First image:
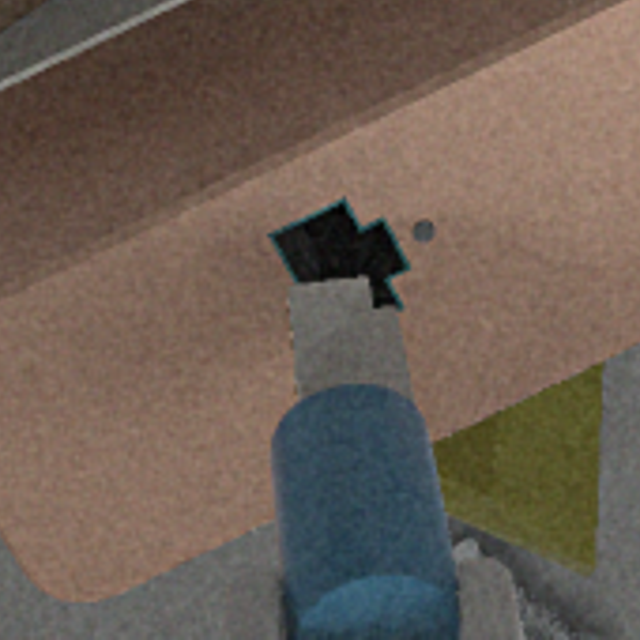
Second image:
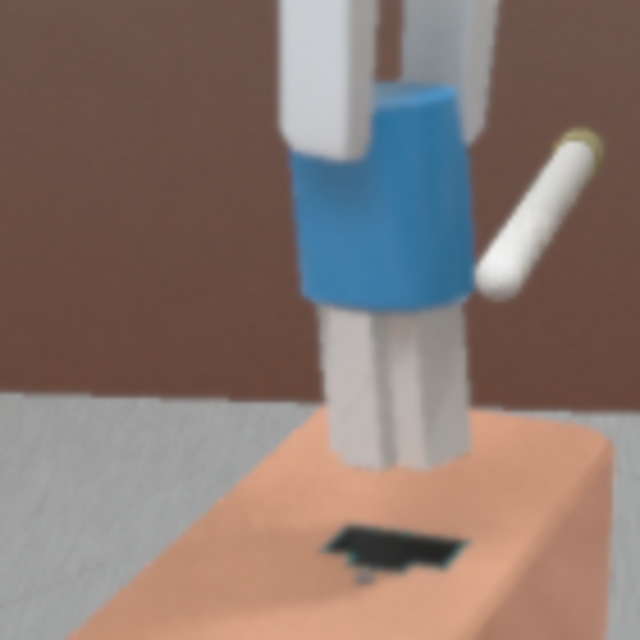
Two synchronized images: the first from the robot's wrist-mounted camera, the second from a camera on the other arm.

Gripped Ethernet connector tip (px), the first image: (331, 336)
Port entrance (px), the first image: (337, 272)
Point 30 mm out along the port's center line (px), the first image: (376, 496)
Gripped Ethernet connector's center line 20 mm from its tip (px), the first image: (358, 518)
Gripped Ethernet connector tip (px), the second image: (401, 453)
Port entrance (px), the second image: (395, 546)
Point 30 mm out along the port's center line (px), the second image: (397, 234)
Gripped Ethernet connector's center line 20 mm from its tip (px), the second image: (384, 240)
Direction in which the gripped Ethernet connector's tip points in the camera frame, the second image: [0.06, 0.93, 0.37]
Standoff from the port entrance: 8.7 mm
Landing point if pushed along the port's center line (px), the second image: (400, 540)
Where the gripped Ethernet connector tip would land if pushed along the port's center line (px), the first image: (322, 279)
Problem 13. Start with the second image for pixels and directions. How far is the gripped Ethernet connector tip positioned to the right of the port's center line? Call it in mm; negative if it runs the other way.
0.4
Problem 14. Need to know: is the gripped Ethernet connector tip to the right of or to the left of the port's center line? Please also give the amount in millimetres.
0.4 mm right
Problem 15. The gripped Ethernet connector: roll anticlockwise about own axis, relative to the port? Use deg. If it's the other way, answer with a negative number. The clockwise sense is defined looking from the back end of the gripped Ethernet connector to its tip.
-21
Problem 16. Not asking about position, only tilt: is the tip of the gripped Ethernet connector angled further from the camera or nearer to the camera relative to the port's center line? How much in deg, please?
4 degrees nearer
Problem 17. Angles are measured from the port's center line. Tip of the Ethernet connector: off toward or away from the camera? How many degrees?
Toward, 4°
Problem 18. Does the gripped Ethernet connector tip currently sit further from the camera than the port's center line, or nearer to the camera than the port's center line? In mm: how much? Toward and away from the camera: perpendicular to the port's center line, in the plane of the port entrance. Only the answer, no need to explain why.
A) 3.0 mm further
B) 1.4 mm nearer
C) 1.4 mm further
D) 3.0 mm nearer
C
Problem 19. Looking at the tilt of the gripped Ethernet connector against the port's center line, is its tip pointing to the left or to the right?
Right
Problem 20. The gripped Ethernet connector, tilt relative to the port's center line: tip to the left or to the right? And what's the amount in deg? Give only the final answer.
5 degrees right
